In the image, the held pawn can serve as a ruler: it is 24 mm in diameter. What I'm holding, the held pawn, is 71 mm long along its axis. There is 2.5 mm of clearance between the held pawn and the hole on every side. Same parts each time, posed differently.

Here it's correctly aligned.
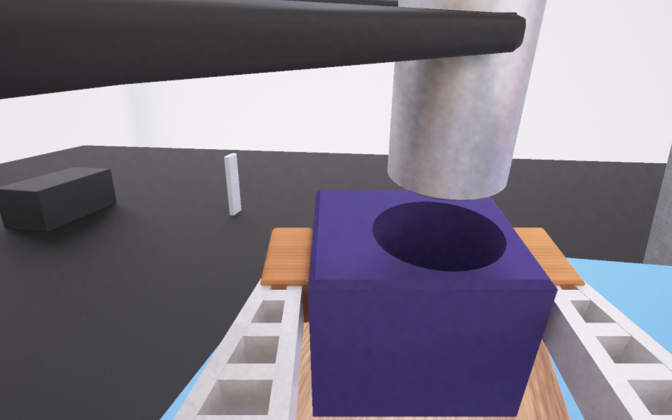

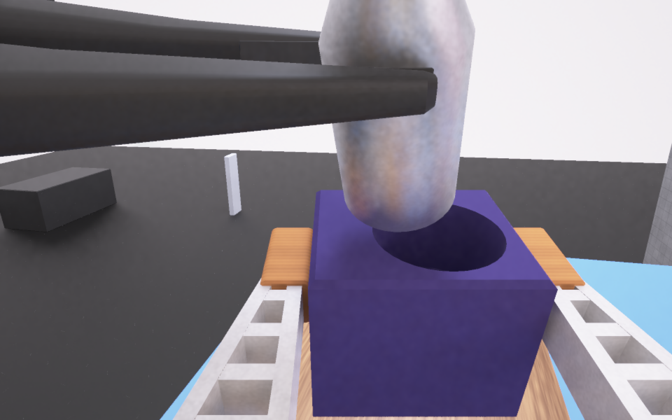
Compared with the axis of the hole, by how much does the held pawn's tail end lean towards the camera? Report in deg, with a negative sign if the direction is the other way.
21
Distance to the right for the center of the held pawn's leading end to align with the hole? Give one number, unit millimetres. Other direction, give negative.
9
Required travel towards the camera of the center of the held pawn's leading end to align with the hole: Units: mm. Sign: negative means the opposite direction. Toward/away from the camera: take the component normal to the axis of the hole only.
1
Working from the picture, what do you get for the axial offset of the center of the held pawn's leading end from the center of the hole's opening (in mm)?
9 mm

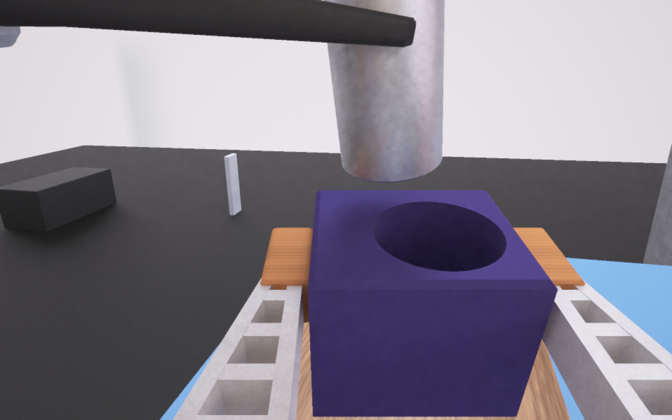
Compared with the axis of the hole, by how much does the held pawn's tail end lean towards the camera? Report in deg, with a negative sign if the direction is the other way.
4
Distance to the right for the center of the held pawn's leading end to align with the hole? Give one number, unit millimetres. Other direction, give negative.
12
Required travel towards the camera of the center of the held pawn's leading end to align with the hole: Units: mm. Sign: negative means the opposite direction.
13
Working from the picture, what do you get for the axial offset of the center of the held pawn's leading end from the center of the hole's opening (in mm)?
11 mm

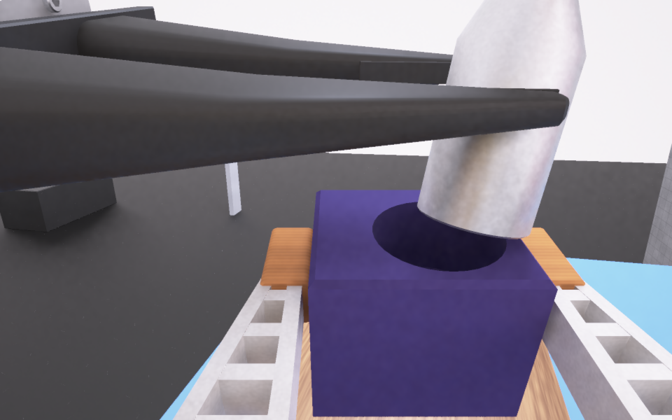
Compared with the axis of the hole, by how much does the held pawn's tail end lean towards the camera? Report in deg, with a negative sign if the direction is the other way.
-16
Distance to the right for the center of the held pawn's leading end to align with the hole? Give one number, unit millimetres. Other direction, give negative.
-7
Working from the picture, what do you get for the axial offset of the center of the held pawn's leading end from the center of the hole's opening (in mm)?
3 mm

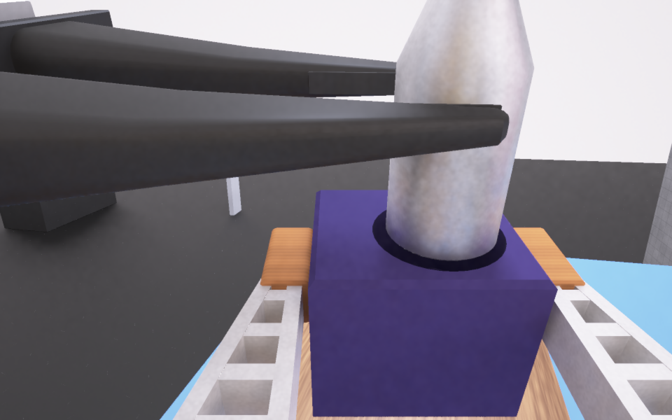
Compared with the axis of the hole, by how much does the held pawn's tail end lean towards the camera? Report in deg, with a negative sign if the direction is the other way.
0
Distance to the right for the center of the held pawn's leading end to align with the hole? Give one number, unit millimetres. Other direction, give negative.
0
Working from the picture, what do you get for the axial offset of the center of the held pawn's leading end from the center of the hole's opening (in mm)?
0 mm

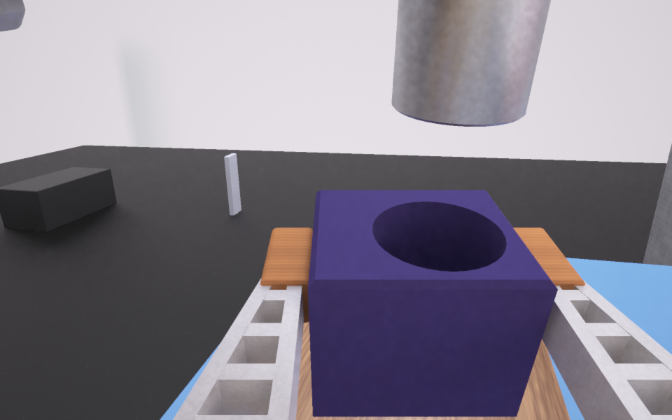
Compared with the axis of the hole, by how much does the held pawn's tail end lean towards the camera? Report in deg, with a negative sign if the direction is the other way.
0
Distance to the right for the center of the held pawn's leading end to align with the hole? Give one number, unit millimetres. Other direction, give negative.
0
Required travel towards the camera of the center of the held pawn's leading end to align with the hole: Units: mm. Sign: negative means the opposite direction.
-2
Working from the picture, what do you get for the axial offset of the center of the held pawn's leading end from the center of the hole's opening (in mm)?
28 mm

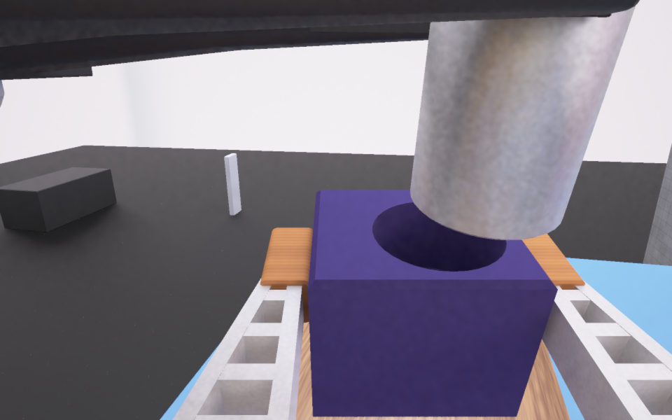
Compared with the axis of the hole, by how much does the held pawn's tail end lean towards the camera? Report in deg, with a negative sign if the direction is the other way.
1
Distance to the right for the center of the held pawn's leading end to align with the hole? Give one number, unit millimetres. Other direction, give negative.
-7
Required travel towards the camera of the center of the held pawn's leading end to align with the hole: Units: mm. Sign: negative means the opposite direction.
-16
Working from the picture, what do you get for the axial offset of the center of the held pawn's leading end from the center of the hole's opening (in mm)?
17 mm

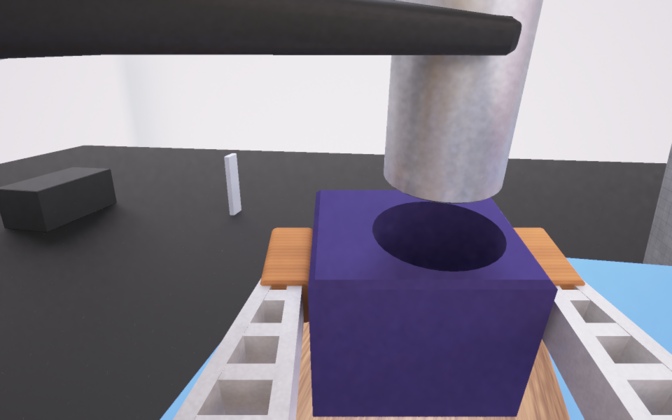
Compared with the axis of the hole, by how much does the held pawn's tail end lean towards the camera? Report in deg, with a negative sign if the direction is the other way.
1
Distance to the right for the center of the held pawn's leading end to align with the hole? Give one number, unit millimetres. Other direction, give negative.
1
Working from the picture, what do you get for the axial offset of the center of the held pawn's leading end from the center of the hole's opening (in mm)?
13 mm
